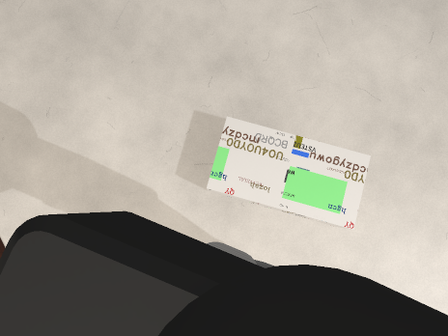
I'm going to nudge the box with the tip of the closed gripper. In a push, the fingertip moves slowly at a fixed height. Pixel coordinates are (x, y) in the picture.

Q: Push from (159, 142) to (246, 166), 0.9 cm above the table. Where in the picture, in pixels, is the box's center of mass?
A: (284, 174)

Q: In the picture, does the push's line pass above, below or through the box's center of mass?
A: Through it

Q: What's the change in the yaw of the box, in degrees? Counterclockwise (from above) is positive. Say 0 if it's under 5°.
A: 0
